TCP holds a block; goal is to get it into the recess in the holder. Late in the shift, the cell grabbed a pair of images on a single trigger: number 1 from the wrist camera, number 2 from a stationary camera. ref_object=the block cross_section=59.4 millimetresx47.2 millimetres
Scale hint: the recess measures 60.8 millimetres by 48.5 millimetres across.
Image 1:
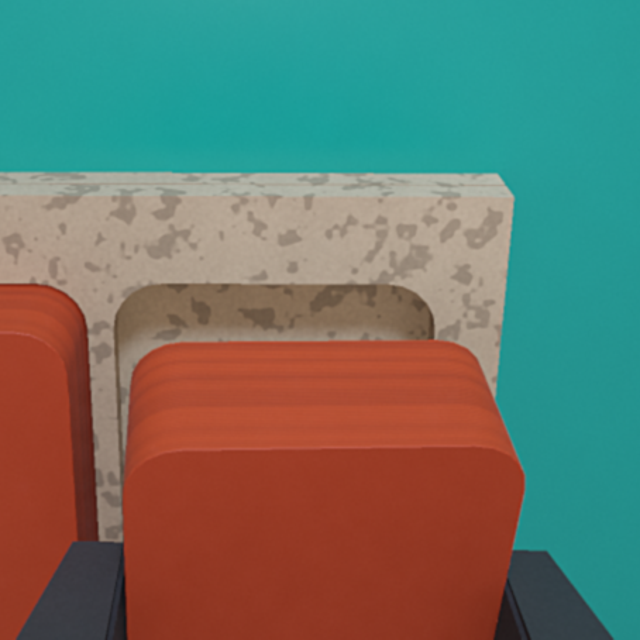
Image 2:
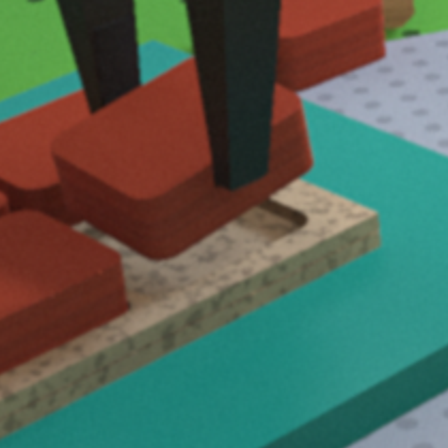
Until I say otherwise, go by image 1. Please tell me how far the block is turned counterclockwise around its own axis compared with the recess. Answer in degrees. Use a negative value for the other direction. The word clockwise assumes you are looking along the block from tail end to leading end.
-1
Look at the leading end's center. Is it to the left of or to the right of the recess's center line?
right
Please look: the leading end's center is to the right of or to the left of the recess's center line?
right
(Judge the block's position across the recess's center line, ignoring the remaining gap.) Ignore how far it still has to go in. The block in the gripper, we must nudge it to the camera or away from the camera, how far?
Away from the camera, 1.8 mm.
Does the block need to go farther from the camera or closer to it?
Farther from the camera, by 1.8 mm.
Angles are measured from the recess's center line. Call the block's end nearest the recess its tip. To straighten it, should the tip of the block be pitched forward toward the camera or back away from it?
The tip should be pitched back away from the camera.
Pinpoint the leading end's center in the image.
(298, 509)
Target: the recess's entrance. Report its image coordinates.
(272, 460)
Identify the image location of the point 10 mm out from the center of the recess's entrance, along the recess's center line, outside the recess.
(274, 497)
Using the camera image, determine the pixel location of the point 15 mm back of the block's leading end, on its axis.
(309, 592)
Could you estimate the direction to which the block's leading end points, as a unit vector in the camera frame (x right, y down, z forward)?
[-0.06, -0.49, 0.87]
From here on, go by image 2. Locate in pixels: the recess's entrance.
(183, 233)
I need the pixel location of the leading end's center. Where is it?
(190, 184)
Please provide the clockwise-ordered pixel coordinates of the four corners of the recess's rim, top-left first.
(46, 246), (211, 171), (319, 219), (153, 301)
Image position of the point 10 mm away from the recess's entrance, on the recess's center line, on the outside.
(179, 201)
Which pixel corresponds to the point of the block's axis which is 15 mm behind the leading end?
(179, 140)
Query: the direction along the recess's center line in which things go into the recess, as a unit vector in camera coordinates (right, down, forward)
[0.06, 0.85, 0.52]
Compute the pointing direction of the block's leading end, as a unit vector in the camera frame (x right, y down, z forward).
[0.13, 0.76, 0.63]
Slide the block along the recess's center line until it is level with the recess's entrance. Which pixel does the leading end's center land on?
(196, 234)
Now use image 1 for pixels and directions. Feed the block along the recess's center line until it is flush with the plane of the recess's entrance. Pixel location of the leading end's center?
(294, 449)
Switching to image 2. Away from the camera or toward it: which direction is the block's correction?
Away from the camera.
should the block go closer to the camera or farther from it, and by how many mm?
farther from the camera, 1.6 mm
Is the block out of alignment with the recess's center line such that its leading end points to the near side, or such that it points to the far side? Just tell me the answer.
far side
